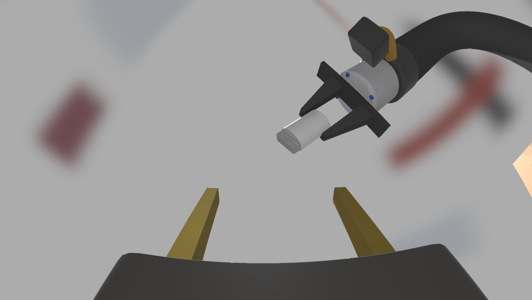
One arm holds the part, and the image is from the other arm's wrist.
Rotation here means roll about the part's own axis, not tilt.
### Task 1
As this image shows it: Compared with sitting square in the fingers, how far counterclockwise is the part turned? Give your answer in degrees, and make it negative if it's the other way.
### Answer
20
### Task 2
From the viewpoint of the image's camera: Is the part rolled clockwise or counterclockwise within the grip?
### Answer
counterclockwise
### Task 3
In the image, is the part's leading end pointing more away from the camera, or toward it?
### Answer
toward
